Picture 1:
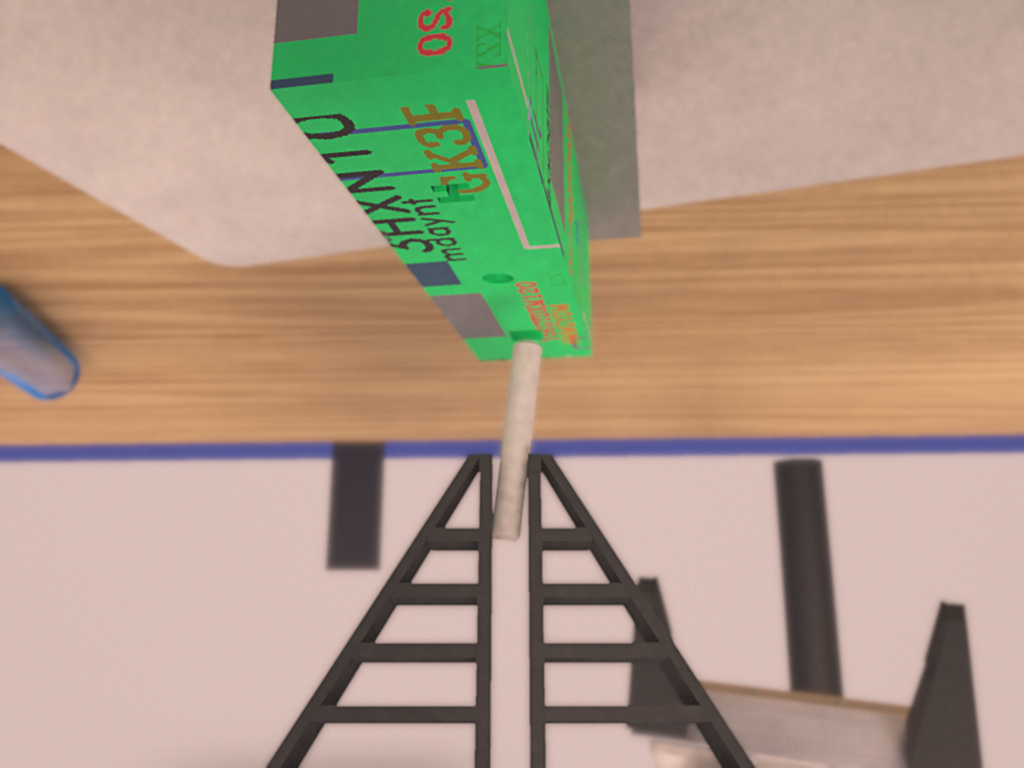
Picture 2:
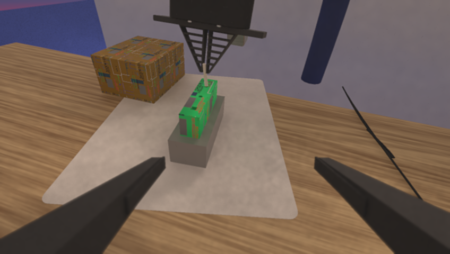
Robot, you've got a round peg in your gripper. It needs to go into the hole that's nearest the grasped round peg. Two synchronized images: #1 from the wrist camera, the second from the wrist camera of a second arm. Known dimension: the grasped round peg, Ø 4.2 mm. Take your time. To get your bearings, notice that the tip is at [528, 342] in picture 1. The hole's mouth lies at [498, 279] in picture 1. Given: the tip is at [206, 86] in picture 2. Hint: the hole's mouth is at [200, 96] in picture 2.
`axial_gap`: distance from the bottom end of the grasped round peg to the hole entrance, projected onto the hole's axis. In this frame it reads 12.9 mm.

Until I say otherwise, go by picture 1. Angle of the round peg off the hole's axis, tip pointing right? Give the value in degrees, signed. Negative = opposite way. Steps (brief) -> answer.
Tip at [528, 342]
20 mm back along its center line: [512, 475]
If it were straight, that would be at [529, 476]
The difference has a component of 16.3 px left
At about 6.97 px/mm, that's 16.3 / 6.97 = 2.3 mm
Its rear end leans asin(2.3 / 20) = 7° that way, so its tip points right
Final answer: 7
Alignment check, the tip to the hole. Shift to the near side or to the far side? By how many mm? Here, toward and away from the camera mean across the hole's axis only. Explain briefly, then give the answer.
Picture 1: tip at [528, 342], hole at [498, 279]
Picture 2: tip at [206, 86], hole at [200, 96]
Let g be the gap along the axis, d the offset away from picture 1's camera, and s the offset to the right in picture 1
s ≈ 4.7 mm
In picture 1 it looks 9.3 mm out along the axis: 0.93 g + 0.37 d - 0.01 s = 9.3
In picture 2 it looks 13.5 mm out along the axis: 0.87 g - 0.44 d - 0.21 s = 13.5
Solving: g = 13.0 mm, d = -7.3 mm
Final answer: 7.3 mm to the far side
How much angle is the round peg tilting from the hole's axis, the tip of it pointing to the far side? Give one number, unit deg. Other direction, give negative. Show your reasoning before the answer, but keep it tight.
Tip at [528, 342]
20 mm back along its center line: [512, 475]
If it were straight, that would be at [529, 476]
The difference has a component of 0.0 px to the near side
At about 0.97 px/mm, that's 0.0 / 0.97 = 0.0 mm
Its rear end leans asin(0.0 / 20) = 0° that way
Final answer: 0
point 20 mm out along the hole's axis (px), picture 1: [497, 399]
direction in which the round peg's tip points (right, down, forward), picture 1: [0.12, -0.96, 0.25]
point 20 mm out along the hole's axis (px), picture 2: [200, 82]
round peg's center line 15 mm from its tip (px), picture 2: [205, 74]
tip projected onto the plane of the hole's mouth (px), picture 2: [206, 94]
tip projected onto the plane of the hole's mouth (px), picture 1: [527, 262]
